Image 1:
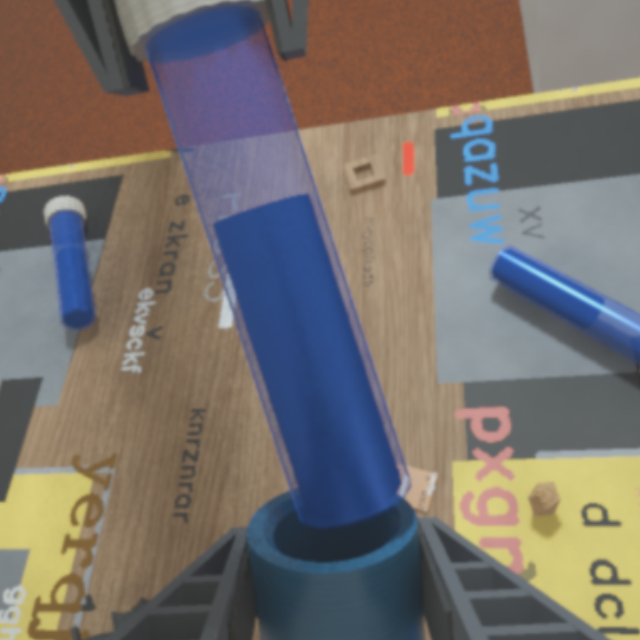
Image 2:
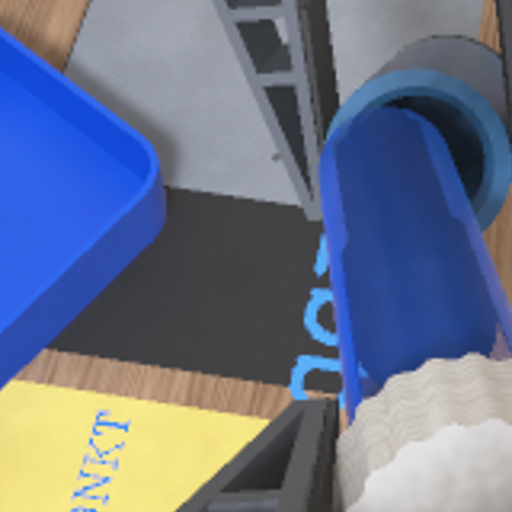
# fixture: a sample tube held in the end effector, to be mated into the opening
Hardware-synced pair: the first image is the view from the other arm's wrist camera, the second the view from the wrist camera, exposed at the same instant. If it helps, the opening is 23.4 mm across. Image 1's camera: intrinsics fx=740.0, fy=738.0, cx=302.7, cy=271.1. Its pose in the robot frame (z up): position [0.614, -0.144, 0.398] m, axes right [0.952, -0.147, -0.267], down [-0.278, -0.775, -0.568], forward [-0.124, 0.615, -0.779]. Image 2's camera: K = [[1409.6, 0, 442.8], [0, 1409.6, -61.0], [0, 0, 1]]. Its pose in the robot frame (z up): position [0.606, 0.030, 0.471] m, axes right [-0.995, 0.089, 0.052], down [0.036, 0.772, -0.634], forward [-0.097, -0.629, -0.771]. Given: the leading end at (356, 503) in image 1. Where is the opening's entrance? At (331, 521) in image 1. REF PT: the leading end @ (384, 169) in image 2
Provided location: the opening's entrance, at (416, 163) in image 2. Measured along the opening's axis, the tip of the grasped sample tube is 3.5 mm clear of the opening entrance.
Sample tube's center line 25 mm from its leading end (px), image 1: (316, 381)
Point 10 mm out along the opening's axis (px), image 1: (327, 474)
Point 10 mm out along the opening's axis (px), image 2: (409, 175)
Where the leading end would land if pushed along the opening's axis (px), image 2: (387, 164)
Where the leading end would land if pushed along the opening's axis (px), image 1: (358, 520)
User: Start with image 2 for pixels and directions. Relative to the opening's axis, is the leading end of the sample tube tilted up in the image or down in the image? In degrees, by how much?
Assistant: 8° up
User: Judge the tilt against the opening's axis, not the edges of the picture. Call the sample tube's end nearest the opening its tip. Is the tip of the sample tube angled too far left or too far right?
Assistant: Too far left
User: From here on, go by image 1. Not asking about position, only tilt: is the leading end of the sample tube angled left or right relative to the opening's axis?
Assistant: Right
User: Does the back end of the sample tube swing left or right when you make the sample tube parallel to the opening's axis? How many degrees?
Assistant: 12° right
